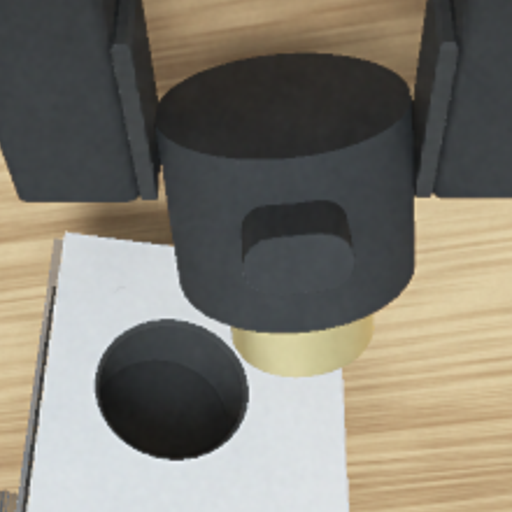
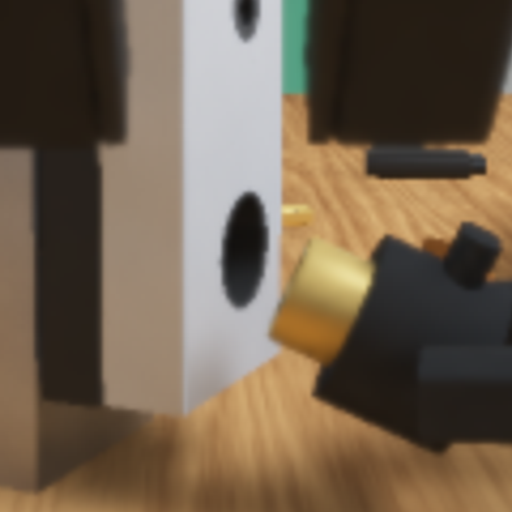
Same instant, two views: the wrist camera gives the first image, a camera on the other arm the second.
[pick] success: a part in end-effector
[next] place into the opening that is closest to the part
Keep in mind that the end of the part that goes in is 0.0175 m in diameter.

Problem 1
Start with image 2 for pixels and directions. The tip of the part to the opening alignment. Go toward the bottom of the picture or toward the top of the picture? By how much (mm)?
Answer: 5.1 mm up
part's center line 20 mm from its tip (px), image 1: [290, 192]
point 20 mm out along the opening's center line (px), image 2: [358, 261]
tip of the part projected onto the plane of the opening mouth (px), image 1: [277, 384]
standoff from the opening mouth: 13.3 mm
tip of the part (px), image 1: [303, 335]

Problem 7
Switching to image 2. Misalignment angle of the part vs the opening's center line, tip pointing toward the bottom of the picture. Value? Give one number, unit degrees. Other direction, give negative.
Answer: -19

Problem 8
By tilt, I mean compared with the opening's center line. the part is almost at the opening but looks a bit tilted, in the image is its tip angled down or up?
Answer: its tip is angled up.
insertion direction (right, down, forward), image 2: [-0.92, -0.06, 0.40]

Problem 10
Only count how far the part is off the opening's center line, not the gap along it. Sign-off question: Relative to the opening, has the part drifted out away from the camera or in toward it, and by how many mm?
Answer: In toward the camera, 12.9 mm

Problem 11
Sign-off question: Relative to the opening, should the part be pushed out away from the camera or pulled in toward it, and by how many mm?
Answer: Out away from the camera, 12.9 mm
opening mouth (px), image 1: [173, 386]
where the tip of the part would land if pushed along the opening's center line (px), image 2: [210, 278]
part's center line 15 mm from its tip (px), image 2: [376, 327]

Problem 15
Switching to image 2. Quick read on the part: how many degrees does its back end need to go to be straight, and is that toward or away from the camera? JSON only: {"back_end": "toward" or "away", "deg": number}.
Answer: {"back_end": "toward", "deg": 24}
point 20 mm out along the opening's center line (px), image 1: [202, 307]
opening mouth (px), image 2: [245, 250]
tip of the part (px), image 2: [288, 286]
